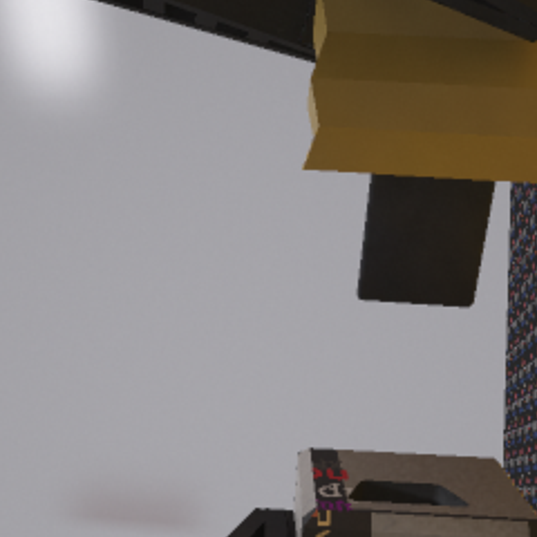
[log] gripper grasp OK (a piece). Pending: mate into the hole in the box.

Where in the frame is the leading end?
(411, 300)
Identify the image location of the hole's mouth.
(404, 492)
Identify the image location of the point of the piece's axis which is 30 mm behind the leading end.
(450, 31)
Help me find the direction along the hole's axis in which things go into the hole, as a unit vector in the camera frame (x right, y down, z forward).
[-0.03, 0.93, 0.35]
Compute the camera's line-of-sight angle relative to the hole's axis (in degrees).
64°
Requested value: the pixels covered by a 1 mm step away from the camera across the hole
3.5
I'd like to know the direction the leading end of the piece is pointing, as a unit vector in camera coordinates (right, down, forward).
[-0.05, 0.93, 0.35]
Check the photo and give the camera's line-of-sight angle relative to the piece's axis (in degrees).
80°
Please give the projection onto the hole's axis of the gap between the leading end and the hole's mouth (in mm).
22 mm
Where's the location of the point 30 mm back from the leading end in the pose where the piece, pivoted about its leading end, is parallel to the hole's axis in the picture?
(445, 31)
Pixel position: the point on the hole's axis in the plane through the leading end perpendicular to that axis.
(429, 316)
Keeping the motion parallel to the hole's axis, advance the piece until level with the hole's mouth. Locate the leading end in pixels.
(390, 459)
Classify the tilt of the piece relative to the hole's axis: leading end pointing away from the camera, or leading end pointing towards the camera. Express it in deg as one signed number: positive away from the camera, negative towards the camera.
0
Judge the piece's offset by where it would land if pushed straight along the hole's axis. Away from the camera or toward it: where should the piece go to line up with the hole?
Toward it
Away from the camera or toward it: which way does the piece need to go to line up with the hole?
toward
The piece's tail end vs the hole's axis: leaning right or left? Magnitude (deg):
Right, 1°
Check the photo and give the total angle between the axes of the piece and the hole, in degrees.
1°
